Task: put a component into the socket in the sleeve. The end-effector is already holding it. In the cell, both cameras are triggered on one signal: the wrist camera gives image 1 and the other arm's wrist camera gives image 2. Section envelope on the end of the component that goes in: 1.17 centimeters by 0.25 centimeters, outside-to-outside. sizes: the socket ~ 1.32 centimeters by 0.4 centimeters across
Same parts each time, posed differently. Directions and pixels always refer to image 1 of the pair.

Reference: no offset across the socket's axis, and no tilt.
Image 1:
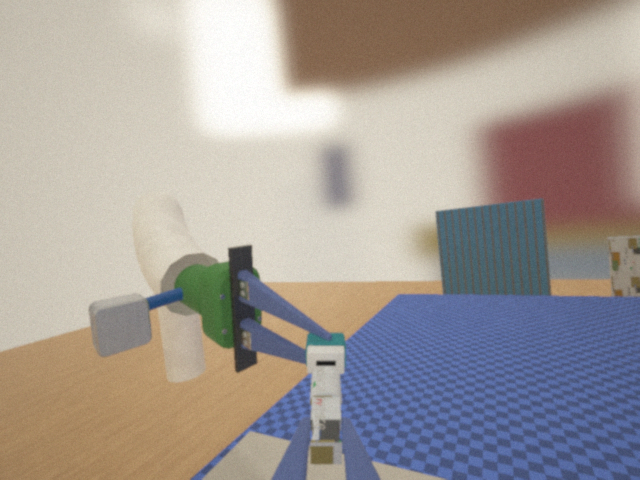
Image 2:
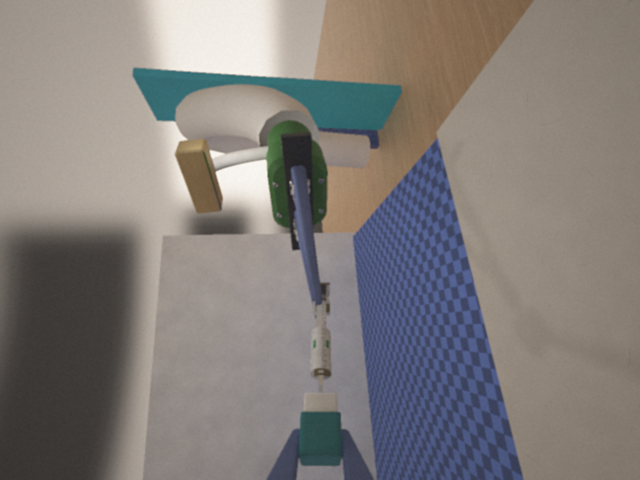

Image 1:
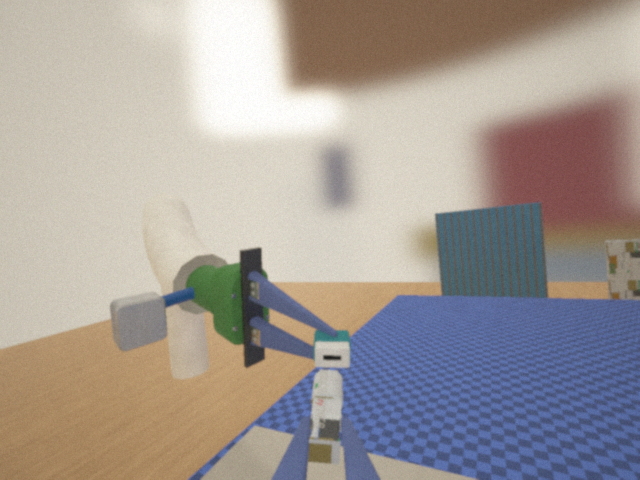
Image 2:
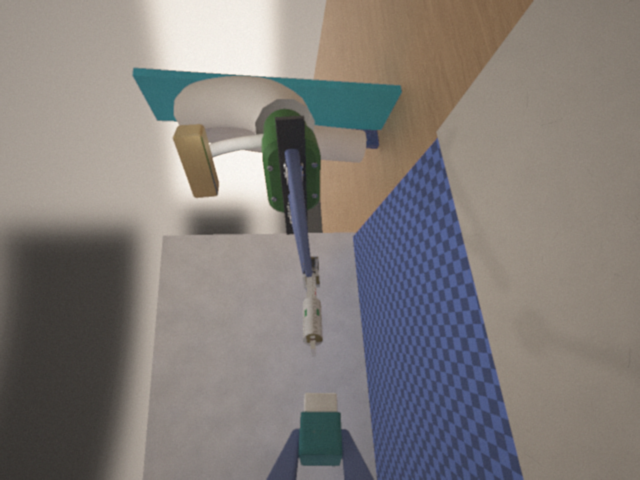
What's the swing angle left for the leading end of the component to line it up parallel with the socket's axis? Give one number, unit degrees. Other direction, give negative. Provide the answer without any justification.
2
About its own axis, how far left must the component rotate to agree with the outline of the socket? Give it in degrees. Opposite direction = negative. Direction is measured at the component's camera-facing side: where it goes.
2
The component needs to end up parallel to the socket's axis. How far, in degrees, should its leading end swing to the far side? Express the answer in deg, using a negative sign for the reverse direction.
-3
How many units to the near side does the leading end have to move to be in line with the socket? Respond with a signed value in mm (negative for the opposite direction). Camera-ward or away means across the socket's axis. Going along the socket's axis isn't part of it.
-4
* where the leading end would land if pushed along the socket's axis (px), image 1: (328, 352)

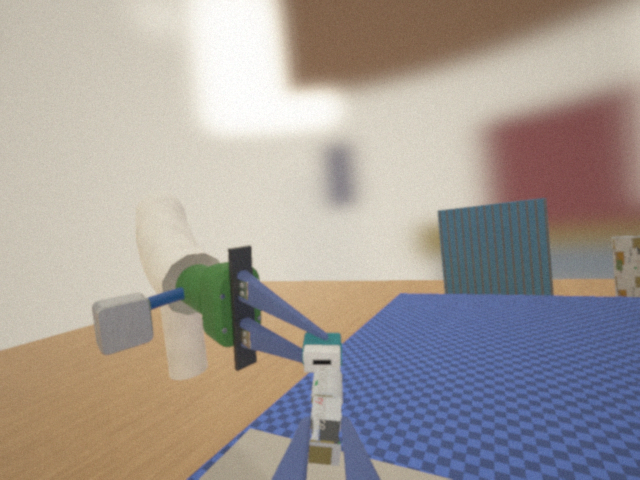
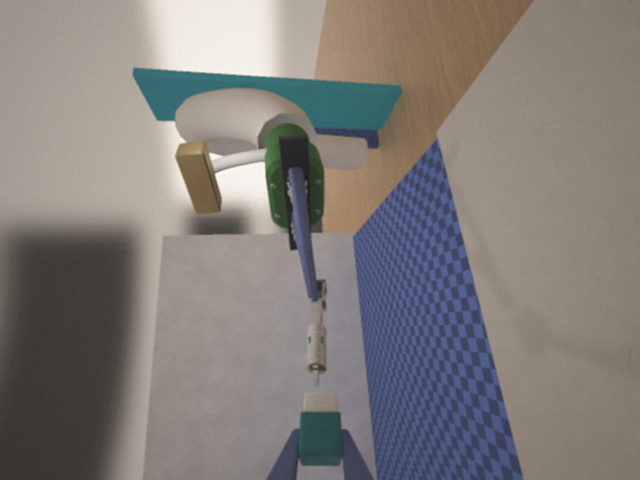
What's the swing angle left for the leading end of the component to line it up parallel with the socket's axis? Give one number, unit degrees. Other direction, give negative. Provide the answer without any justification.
1
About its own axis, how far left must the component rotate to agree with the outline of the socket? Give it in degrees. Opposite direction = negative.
4
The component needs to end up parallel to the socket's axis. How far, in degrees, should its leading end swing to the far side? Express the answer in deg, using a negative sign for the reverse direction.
1
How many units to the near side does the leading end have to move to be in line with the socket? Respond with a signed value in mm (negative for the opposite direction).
-3
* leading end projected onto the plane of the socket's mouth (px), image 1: (328, 358)

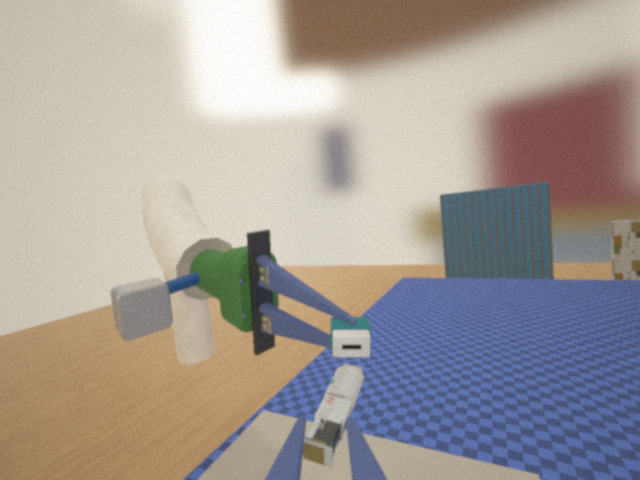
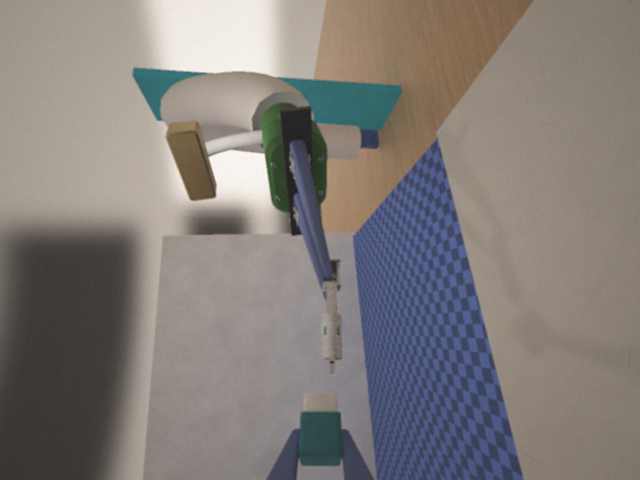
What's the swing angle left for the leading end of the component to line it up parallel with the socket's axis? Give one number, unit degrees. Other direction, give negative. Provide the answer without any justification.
19
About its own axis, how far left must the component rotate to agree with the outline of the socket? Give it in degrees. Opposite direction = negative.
0
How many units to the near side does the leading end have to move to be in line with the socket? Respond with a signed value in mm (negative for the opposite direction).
6
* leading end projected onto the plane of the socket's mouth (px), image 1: (351, 354)

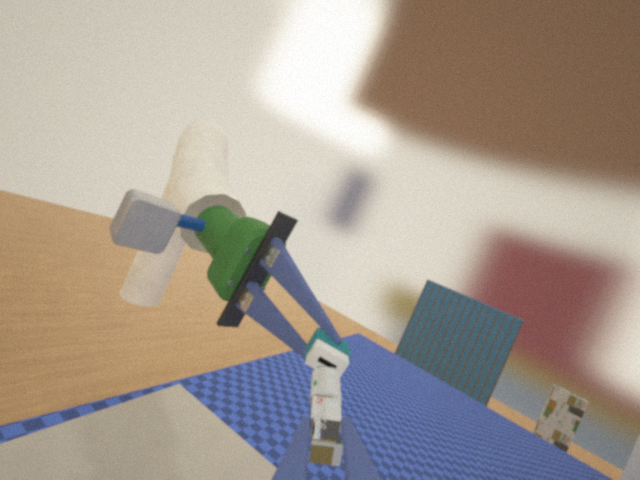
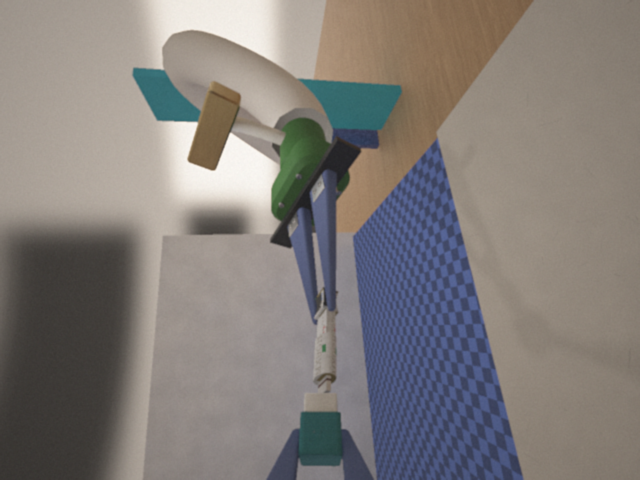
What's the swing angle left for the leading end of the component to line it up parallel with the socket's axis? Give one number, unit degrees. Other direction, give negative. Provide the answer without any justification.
-2
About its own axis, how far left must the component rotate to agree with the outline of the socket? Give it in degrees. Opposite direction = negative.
-22
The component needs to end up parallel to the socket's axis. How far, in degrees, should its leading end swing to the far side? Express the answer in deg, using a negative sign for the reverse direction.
3
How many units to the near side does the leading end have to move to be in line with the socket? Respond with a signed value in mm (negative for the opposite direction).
2
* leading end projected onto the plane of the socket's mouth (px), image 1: (325, 365)
